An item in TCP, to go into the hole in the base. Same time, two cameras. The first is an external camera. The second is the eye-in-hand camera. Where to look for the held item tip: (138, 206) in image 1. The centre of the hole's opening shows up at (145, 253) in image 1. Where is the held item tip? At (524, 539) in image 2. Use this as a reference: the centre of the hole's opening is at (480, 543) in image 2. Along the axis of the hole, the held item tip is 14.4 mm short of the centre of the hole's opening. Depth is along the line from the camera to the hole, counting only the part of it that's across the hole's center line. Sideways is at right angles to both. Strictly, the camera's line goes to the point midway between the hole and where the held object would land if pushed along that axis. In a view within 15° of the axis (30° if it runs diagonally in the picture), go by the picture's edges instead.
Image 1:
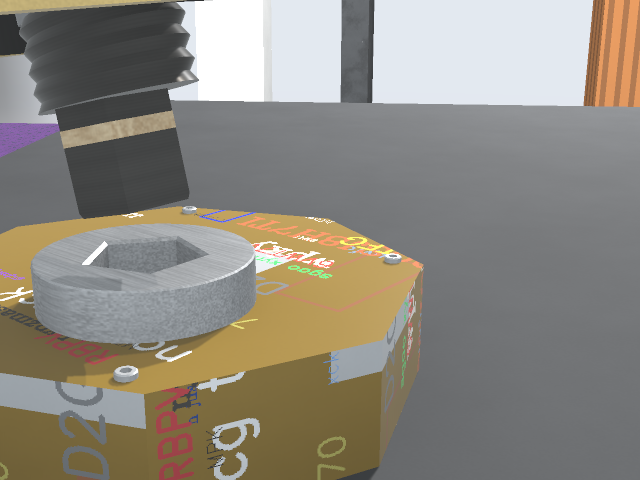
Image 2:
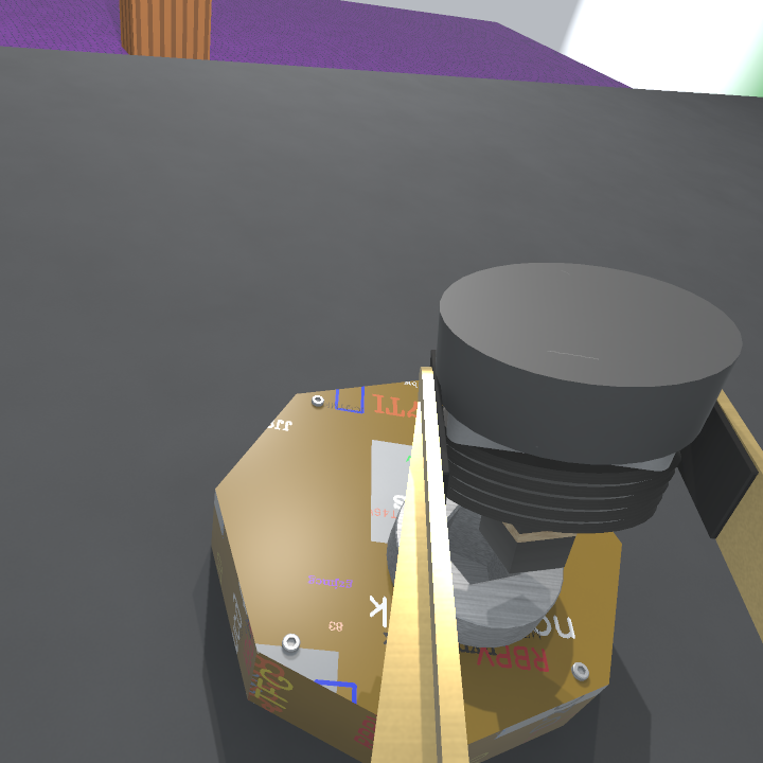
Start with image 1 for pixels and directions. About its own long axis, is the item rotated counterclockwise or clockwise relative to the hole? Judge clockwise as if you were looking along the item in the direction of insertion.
Clockwise
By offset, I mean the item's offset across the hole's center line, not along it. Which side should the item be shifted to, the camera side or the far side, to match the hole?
The far side, 10.2 mm.
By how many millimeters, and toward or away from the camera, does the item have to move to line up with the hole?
10.2 mm away from the camera.
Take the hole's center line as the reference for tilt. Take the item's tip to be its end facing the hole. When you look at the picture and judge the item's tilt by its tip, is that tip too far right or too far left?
The tip is too far right.
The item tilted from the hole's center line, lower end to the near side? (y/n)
Yes
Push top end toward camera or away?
toward
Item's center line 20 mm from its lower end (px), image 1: (119, 119)
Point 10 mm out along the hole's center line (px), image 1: (143, 213)
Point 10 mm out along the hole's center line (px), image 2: (491, 524)
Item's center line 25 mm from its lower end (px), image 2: (539, 484)
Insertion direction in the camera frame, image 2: [-0.23, 0.73, 0.64]
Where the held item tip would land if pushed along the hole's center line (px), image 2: (506, 566)
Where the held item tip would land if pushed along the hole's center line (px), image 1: (142, 266)
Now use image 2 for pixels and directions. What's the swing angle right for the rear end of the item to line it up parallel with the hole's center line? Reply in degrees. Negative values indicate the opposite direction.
10
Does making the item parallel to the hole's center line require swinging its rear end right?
Yes
